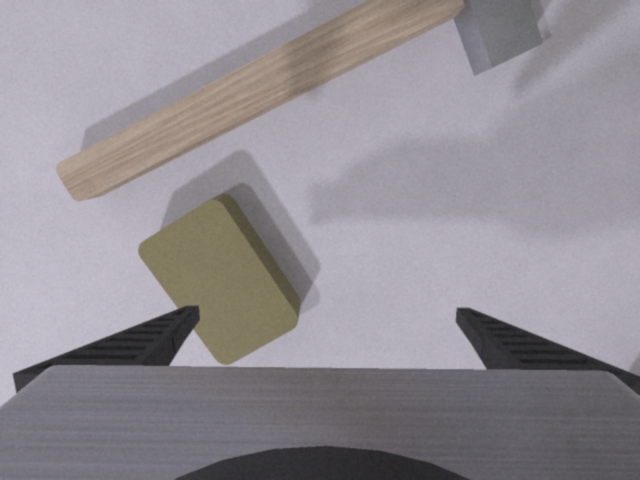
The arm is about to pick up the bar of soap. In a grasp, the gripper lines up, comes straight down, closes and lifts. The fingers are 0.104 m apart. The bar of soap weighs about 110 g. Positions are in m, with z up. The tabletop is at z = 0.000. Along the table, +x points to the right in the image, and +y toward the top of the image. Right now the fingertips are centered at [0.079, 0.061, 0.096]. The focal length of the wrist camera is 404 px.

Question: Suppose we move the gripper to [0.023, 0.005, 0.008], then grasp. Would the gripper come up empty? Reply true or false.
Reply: true

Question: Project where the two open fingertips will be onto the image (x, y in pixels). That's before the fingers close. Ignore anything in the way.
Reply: [161, 336] and [319, 337]

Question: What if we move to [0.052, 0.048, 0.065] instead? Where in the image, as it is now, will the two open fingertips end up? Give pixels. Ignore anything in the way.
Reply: [165, 309] and [377, 311]

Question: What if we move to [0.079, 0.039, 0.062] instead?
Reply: [223, 324] and [431, 326]
